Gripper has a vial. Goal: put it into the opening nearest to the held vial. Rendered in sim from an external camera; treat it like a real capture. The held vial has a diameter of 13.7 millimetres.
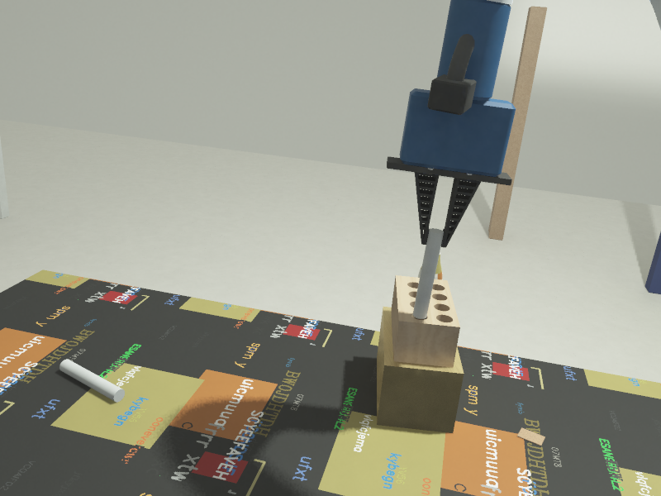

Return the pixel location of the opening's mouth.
[419, 316]
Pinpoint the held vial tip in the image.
[419, 316]
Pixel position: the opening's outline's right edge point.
[427, 317]
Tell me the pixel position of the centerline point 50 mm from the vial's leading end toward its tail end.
[428, 269]
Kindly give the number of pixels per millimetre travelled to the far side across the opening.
0.5
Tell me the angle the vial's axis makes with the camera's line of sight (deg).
64°
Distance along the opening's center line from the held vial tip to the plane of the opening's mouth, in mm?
0.4 mm
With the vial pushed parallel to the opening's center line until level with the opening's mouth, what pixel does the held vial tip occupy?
[419, 316]
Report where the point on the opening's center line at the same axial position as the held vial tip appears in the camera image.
[419, 315]
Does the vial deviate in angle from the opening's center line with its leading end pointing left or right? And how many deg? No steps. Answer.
left, 3°
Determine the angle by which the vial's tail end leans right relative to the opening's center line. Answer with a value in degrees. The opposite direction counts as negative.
3
